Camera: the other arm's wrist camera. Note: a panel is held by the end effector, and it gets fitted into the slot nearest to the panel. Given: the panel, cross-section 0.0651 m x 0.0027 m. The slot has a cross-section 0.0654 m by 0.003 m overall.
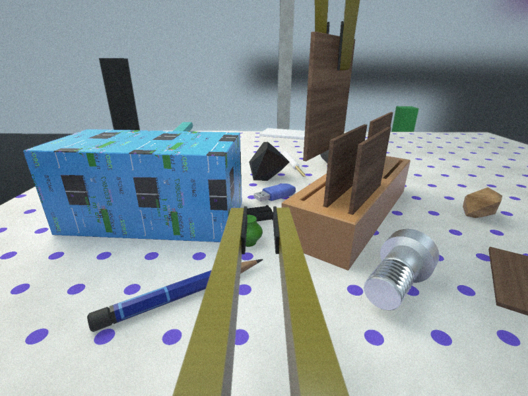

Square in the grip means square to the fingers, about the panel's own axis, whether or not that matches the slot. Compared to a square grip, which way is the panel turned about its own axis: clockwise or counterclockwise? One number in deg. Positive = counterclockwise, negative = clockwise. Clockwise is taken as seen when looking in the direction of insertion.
-24
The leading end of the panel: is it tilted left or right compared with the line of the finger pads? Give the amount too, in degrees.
left, 2 degrees
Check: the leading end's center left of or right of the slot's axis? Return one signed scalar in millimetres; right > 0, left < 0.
0
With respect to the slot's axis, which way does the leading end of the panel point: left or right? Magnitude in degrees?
0 degrees
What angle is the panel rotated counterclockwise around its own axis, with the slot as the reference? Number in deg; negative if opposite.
0
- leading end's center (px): (325, 150)
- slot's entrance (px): (321, 186)
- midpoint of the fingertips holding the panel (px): (332, 68)
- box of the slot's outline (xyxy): [300, 174, 339, 200]
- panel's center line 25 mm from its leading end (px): (328, 116)
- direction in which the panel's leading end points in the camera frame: [-0.01, 0.91, 0.42]
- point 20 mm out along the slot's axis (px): (323, 162)
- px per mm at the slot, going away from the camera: 0.5
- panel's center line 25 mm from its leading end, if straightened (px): (328, 116)
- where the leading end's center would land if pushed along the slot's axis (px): (321, 186)
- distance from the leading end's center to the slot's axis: 0 mm
